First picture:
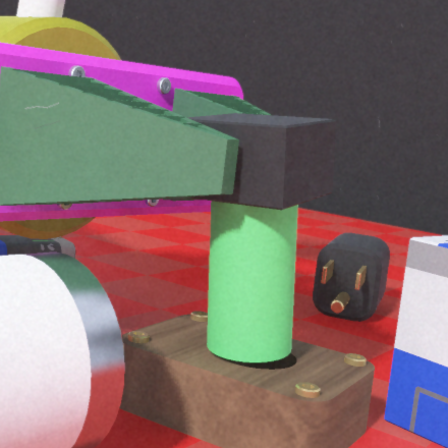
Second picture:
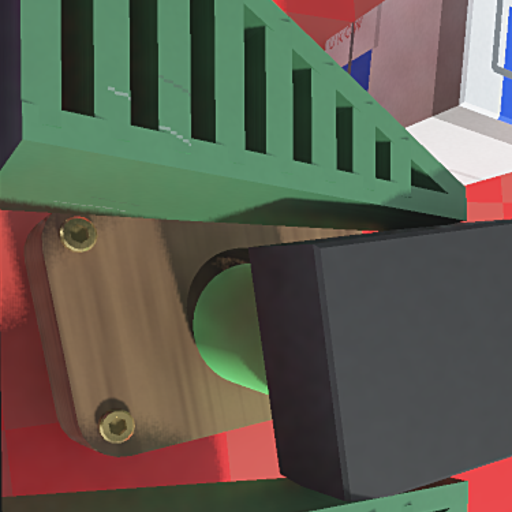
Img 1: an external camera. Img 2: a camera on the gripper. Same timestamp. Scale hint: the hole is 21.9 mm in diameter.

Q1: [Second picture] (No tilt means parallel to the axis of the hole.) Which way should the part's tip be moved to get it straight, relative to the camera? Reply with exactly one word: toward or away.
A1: toward
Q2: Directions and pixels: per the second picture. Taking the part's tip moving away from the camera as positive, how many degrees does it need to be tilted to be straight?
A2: -2°
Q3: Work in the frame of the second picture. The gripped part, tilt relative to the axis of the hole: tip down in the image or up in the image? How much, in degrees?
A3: 5 deg up
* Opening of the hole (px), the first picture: (254, 354)
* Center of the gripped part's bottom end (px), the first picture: (248, 346)
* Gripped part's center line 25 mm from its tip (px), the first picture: (252, 250)
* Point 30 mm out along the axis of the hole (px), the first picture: (268, 240)
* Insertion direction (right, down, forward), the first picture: [-0.11, 0.99, 0.11]
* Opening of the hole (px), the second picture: (246, 309)
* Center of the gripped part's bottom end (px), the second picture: (252, 324)
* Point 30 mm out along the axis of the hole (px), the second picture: (327, 299)
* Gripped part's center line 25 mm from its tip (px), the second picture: (315, 335)
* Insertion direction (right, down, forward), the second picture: [-0.56, -0.01, 0.83]
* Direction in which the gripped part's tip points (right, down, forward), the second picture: [-0.53, -0.10, 0.84]
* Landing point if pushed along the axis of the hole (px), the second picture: (247, 325)
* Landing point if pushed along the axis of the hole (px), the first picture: (247, 356)
